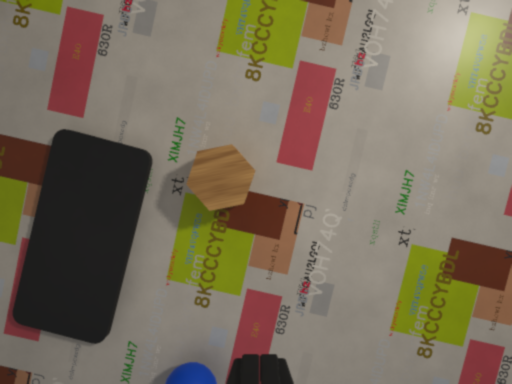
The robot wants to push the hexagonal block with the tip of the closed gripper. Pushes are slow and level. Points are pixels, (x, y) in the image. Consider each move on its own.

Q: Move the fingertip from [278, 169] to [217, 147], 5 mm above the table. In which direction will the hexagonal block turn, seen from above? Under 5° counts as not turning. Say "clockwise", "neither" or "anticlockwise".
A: anticlockwise

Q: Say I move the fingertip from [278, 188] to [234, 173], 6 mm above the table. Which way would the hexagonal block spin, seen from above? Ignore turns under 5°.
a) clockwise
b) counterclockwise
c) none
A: b

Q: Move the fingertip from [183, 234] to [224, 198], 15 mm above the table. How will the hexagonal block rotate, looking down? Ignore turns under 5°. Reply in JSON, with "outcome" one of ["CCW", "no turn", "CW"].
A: {"outcome": "CCW"}

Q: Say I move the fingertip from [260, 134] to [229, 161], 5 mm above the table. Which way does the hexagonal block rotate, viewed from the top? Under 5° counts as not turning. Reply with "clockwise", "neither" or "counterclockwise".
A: counterclockwise

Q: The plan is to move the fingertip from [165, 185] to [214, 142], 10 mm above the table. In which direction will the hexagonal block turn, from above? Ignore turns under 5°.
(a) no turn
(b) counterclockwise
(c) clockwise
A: c

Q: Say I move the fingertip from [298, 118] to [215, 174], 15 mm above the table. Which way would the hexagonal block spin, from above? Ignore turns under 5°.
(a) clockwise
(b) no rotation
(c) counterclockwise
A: c

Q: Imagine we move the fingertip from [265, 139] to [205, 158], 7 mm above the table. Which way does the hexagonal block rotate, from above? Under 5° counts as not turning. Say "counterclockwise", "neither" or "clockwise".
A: counterclockwise
